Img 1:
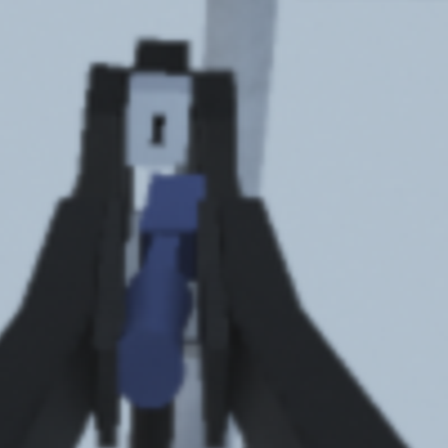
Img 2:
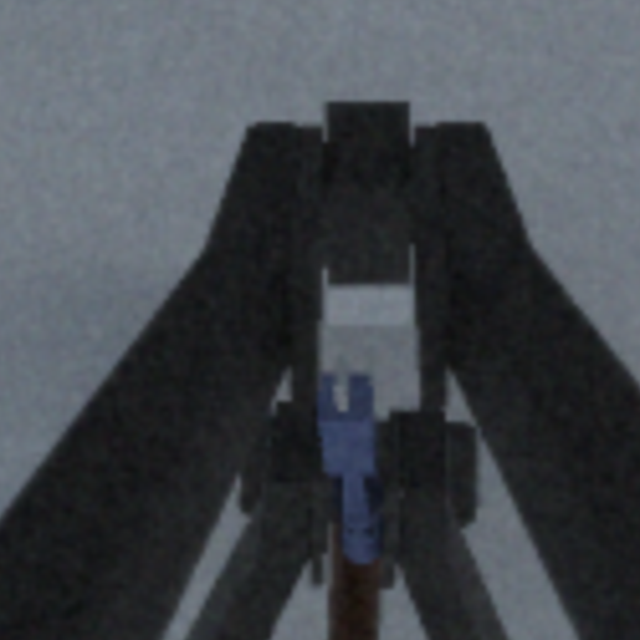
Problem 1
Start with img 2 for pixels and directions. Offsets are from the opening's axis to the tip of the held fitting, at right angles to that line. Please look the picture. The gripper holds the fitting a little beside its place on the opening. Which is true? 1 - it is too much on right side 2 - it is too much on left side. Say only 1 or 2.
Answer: 2

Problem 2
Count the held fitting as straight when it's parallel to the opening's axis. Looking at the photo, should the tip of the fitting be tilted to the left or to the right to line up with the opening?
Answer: To the right.

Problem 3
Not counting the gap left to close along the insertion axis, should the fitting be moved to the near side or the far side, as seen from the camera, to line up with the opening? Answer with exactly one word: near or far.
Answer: near

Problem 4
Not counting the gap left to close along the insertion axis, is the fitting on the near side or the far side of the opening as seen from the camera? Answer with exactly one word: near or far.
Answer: far
